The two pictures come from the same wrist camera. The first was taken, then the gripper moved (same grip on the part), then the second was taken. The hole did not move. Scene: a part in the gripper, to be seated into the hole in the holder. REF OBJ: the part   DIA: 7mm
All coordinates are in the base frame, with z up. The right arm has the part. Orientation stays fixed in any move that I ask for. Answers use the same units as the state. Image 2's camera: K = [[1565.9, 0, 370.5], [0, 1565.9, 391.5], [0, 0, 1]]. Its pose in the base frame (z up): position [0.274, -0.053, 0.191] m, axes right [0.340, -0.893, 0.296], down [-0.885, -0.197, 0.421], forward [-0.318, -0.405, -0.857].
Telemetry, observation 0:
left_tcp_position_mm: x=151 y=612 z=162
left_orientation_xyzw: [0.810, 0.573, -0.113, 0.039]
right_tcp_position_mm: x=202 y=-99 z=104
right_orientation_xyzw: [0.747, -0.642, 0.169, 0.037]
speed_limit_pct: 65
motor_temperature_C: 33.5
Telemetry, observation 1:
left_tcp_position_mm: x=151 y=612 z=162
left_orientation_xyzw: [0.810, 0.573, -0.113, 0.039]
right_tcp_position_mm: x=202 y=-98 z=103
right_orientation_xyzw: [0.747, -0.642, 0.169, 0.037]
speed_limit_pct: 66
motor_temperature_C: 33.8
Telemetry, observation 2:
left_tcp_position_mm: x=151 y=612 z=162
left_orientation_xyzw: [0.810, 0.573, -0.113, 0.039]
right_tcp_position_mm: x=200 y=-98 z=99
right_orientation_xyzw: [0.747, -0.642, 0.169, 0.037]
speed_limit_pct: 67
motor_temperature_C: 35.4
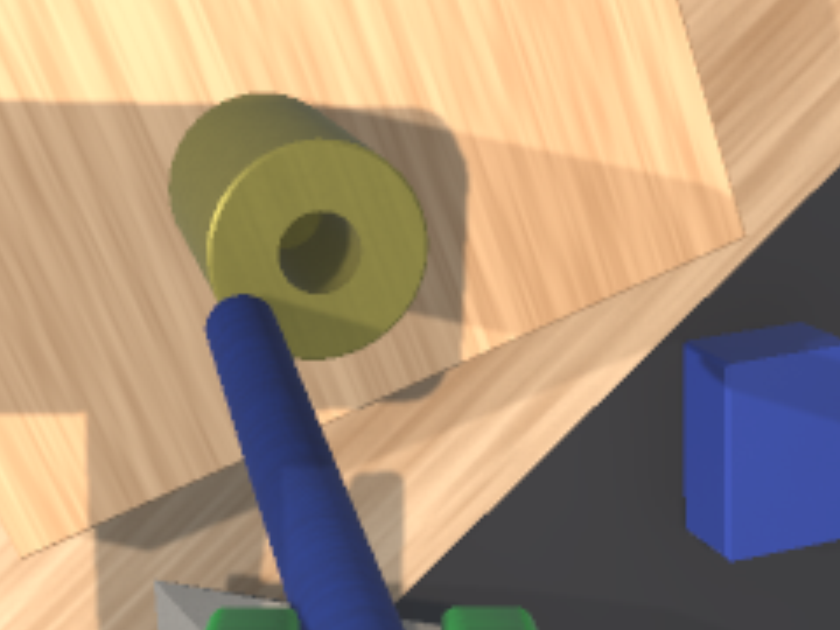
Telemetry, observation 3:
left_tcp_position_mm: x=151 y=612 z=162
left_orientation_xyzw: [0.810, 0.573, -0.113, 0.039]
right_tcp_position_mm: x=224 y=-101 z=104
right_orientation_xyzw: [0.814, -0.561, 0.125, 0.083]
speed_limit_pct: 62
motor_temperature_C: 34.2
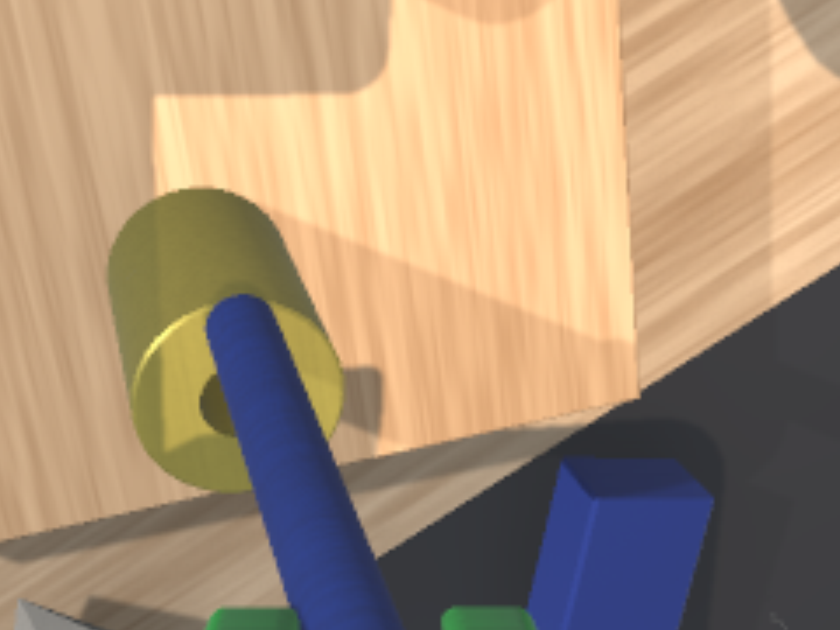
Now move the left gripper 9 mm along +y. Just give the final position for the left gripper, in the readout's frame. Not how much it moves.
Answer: x=151 y=621 z=162

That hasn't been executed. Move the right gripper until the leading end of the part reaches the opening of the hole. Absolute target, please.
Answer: x=215 y=-105 z=100

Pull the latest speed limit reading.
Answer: 62%

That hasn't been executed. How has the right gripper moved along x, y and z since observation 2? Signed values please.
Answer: x=24 y=-3 z=5
